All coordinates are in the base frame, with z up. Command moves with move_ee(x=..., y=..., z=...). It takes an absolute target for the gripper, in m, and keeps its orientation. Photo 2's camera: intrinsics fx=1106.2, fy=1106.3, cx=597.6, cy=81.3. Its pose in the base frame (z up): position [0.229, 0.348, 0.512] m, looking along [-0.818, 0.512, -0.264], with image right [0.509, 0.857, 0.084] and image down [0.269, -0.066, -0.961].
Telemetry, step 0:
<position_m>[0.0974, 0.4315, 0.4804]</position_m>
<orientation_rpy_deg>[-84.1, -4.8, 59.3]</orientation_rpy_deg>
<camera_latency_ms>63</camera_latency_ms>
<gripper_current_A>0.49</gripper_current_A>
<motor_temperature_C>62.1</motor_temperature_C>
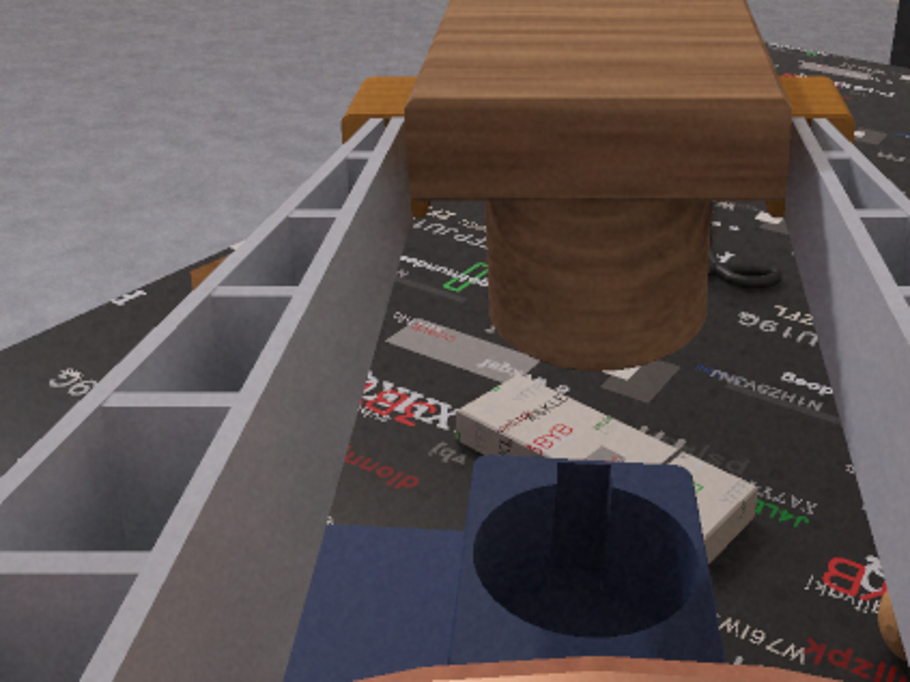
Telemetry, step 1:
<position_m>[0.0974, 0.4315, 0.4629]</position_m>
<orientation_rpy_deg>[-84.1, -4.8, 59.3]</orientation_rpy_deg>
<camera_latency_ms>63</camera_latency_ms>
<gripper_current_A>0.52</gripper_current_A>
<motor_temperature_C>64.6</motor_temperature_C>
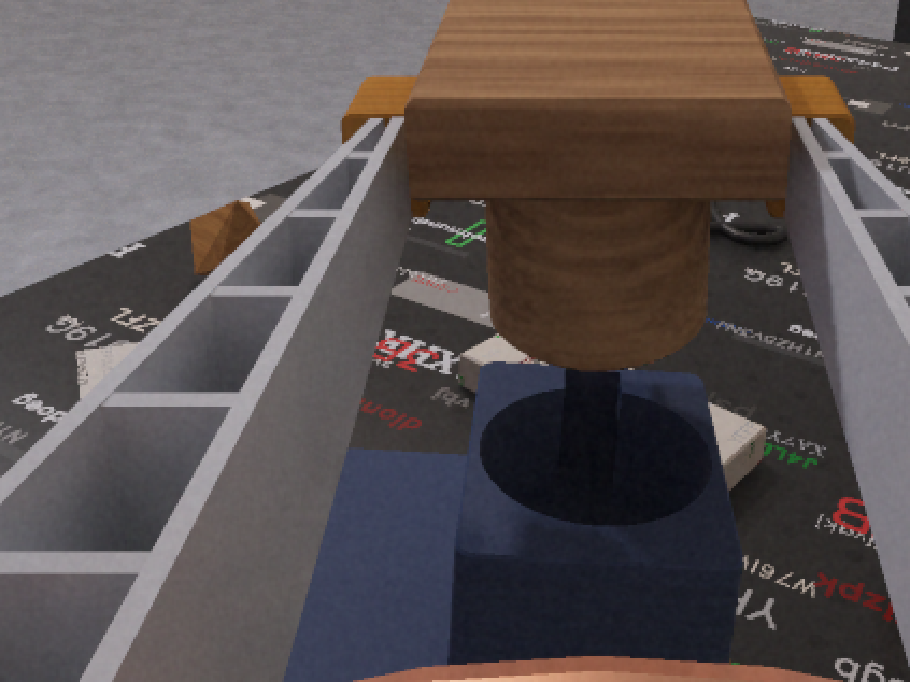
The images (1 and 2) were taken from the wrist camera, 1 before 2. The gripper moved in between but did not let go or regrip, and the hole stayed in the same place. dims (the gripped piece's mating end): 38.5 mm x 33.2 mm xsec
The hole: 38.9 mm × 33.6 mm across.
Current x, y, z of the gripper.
[0.0974, 0.4315, 0.4629]

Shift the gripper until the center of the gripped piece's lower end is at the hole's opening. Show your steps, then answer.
Now at [0.0974, 0.4315, 0.4629]
Move by [0.0130, -0.0066, -0.0147]
x: 0.0974 + 0.0130 = 0.1104
y: 0.4315 - 0.0066 = 0.4249
z: 0.4629 - 0.0147 = 0.4482
Final answer: move_ee(x=0.1104, y=0.4249, z=0.4482)
